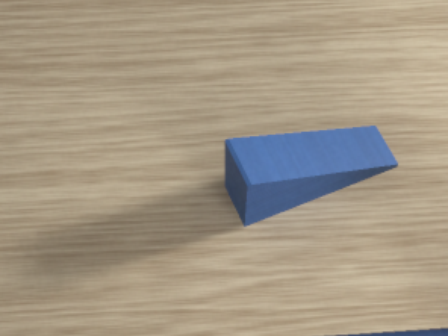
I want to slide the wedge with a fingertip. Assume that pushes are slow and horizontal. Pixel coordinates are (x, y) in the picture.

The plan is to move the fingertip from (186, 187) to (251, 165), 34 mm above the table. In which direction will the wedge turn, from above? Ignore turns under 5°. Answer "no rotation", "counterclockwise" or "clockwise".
no rotation
